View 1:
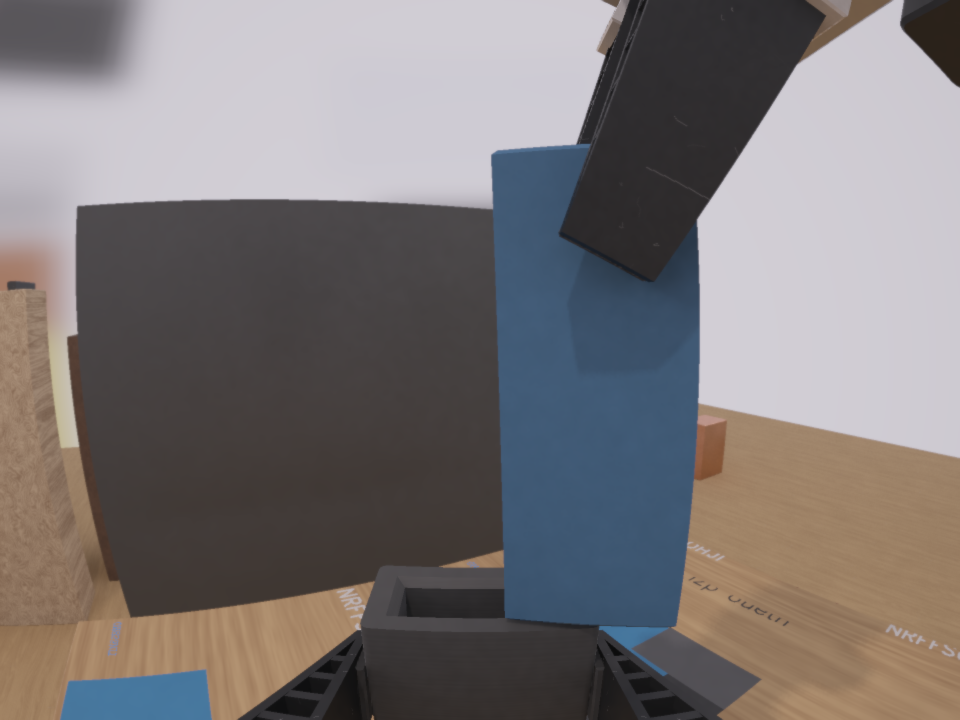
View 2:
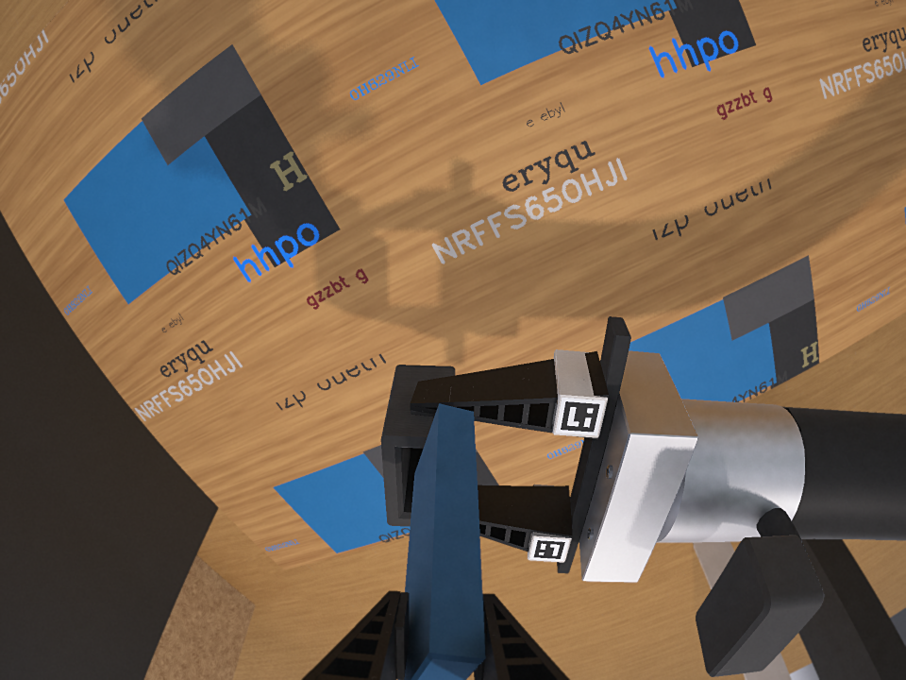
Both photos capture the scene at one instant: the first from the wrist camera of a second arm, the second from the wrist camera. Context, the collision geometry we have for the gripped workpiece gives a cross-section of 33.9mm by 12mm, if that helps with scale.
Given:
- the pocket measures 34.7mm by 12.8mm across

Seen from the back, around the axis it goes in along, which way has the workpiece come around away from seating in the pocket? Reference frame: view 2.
Clockwise
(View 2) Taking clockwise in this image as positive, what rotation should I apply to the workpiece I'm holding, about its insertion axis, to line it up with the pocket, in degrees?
-15°
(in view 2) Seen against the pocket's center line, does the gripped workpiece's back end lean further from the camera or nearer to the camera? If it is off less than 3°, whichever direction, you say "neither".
neither
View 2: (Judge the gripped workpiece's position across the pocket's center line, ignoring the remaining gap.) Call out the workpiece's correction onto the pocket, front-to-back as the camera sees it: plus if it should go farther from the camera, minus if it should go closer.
+23 mm
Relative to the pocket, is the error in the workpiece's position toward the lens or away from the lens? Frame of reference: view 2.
Toward the lens
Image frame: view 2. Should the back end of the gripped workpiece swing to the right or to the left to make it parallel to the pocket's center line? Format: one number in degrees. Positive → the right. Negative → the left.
0
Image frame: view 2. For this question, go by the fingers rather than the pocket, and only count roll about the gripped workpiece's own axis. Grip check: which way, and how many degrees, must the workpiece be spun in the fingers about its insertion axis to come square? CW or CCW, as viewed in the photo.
CCW 15°
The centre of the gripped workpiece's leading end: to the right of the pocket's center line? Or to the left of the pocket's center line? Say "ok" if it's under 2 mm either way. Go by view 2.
Right
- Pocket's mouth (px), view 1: (480, 596)
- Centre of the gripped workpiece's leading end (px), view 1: (591, 611)
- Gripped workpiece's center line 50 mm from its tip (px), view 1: (599, 370)
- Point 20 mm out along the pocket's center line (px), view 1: (480, 515)
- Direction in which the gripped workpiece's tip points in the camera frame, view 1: [0.04, 0.99, 0.13]
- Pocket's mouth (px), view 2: (418, 485)
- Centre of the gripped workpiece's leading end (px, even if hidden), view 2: (442, 442)
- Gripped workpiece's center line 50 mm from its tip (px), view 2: (439, 557)
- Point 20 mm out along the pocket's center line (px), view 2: (415, 524)
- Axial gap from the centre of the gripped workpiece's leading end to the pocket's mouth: 1 mm
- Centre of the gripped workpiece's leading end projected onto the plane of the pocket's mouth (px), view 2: (442, 440)
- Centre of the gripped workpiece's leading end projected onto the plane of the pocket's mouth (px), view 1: (591, 615)
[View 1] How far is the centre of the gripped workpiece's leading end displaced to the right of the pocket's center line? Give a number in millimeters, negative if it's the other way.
24
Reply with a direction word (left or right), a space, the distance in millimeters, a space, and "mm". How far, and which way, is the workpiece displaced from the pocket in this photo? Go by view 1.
right 24 mm
